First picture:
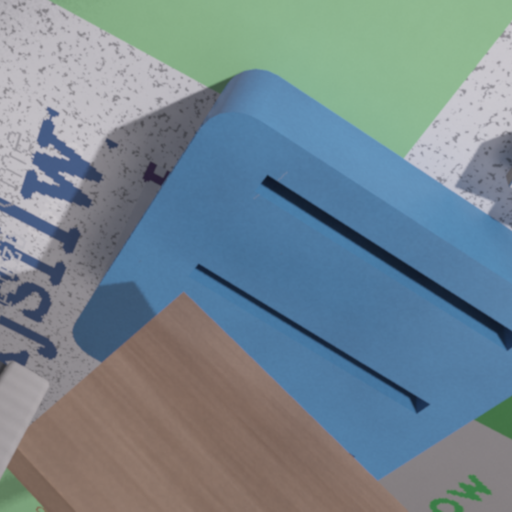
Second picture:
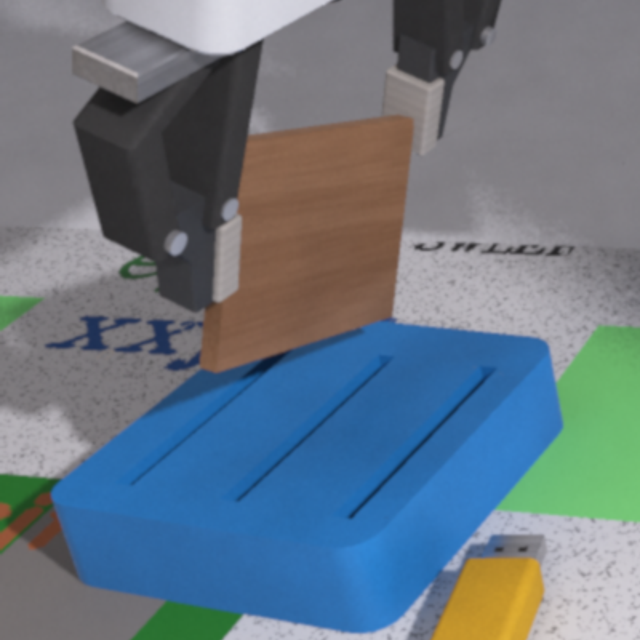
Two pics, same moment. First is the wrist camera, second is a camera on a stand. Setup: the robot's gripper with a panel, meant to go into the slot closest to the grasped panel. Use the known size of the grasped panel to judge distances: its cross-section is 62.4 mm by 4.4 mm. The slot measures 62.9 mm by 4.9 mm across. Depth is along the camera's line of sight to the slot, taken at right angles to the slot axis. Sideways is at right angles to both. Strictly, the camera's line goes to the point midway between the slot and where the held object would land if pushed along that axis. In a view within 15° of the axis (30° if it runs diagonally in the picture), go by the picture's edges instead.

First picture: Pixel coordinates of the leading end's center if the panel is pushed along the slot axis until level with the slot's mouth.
(304,334)
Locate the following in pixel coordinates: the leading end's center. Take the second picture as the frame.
(302,341)
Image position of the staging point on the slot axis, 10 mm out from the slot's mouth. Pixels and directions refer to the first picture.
(306,376)
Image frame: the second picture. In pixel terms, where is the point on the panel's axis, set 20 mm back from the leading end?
(311,255)
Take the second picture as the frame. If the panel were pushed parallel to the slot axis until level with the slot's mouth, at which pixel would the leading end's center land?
(322,417)
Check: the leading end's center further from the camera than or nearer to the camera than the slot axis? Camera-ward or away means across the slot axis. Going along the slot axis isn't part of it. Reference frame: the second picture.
Further
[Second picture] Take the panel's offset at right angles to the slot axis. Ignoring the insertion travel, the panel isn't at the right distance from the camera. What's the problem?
It's too far from the camera.
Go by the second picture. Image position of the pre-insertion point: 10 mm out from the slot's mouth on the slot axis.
(303,385)
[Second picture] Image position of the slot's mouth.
(313,423)
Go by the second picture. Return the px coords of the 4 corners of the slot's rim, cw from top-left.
(219,499), (378,354), (395,356), (238,501)
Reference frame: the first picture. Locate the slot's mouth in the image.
(311,341)
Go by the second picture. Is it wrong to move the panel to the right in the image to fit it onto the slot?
Yes
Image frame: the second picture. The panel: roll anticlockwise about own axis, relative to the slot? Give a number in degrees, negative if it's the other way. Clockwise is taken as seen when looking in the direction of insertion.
-2.6
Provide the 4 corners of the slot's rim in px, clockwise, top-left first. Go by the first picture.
(198,263), (430,404), (416,414), (188,276)
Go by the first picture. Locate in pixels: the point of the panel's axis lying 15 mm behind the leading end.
(267,458)
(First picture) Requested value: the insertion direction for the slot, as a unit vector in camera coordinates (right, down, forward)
[0.21, -0.51, 0.83]
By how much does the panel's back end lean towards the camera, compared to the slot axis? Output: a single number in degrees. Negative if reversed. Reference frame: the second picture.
-6.9
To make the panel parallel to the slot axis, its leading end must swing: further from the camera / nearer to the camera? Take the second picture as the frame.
Further
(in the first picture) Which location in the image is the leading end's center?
(291,409)
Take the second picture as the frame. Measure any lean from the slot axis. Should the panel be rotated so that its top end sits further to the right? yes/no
no
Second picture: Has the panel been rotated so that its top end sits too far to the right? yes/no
yes
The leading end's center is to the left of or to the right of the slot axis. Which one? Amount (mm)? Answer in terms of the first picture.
1.9 mm left
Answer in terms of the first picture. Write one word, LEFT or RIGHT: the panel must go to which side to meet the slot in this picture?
RIGHT
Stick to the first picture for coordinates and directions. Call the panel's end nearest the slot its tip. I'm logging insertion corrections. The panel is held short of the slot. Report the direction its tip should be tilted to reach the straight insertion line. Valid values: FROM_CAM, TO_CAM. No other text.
TO_CAM
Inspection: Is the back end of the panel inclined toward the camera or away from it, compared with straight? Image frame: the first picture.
The back end is inclined 16.6° toward the camera.
